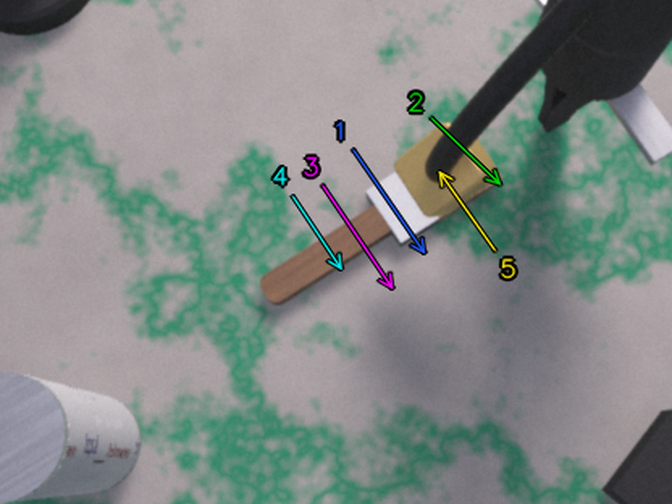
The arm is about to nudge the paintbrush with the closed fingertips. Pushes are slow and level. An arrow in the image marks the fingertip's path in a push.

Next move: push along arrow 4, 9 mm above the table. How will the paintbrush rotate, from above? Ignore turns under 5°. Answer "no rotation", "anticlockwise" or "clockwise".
anticlockwise

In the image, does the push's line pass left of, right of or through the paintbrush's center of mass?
Left of it

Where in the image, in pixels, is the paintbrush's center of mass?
(390, 215)

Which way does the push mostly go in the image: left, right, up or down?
down

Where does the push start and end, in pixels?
From (292, 196) to (340, 268)
